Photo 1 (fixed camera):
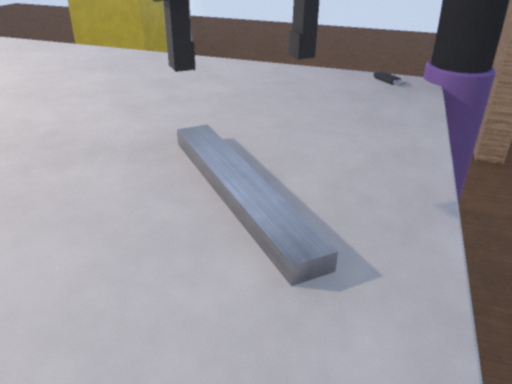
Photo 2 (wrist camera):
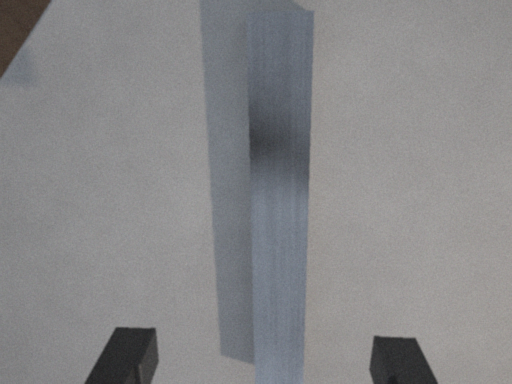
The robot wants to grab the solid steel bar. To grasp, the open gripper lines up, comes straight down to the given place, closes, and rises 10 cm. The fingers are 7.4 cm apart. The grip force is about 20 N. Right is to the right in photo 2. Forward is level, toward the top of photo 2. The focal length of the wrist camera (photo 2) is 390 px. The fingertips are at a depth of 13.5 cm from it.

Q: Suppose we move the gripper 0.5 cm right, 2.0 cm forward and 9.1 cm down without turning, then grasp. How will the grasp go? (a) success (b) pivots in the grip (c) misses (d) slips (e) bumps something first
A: a

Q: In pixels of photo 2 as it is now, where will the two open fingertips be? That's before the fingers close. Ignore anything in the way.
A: [209, 199] and [344, 202]

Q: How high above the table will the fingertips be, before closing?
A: 0.9 cm

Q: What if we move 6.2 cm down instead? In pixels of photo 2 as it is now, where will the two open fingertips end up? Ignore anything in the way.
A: [191, 256] and [340, 261]

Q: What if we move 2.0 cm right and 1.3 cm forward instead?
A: [213, 314] and [436, 322]

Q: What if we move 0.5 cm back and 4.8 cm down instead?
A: [186, 280] and [345, 285]

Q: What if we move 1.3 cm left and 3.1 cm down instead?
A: [148, 291] and [322, 297]

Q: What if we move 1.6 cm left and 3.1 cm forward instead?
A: [100, 266] and [329, 273]

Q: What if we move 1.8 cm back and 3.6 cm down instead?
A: [182, 321] and [347, 327]
